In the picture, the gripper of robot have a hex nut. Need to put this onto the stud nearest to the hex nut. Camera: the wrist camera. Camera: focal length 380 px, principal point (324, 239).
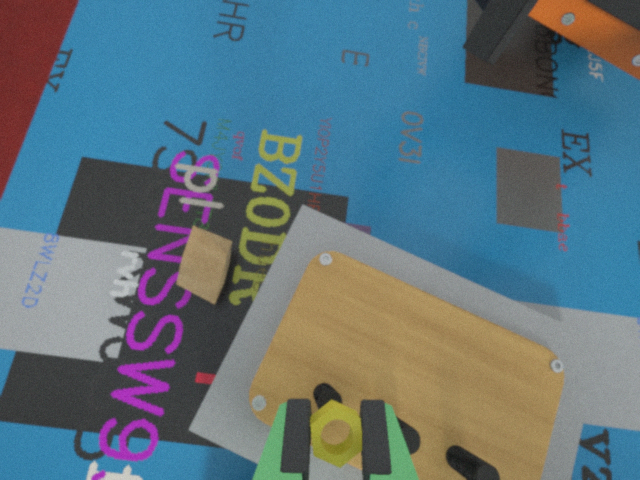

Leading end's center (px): (334, 427)
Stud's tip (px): (330, 403)
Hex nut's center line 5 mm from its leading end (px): (336, 434)
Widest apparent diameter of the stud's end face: 27 px
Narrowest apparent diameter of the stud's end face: 25 px
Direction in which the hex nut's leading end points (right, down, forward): [-0.07, 0.15, 0.99]

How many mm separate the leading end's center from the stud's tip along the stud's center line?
Can't tell exactly from nearly end-on: roughly 4 to 18 mm. A side view would help.
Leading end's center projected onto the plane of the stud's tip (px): (330, 420)
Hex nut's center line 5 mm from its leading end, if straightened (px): (336, 431)

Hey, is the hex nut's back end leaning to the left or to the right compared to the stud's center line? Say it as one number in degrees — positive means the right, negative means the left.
0

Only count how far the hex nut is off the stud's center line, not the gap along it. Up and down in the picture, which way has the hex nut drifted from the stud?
Down

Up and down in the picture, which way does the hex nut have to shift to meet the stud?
Up

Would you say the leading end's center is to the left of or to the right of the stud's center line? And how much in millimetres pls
Right, 0.1 mm

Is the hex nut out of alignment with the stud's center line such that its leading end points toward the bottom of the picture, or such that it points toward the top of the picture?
Up

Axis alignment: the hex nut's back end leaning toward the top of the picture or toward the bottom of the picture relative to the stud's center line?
Down
